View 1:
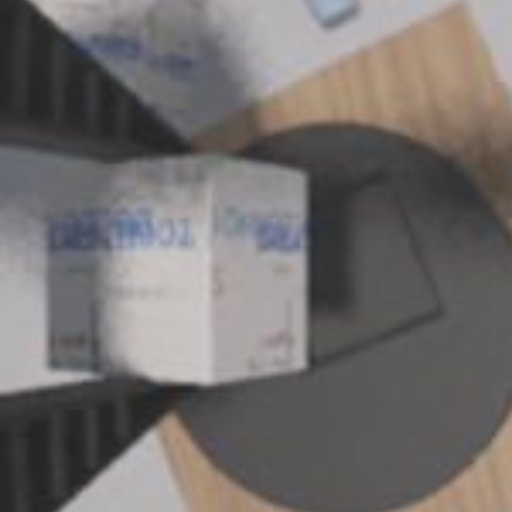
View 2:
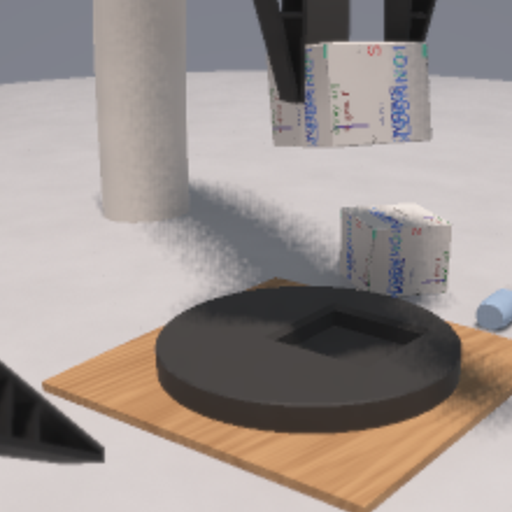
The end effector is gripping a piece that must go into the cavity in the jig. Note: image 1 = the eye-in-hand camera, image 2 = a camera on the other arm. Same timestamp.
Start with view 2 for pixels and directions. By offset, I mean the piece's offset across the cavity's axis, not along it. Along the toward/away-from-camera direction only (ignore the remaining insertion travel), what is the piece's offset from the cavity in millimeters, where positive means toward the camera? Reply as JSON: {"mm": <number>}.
{"mm": -1.7}

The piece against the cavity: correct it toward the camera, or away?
toward the camera

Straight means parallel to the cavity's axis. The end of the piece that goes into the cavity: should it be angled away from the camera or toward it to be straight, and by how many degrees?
Away from the camera, 7°

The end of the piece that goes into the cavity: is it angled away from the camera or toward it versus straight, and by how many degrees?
Toward the camera, 7°

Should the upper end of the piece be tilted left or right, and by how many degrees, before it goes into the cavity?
Right, 5 degrees

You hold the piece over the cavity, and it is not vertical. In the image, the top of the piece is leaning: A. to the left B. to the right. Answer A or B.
A

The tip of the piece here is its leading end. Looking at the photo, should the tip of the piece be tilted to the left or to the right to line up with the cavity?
To the left.
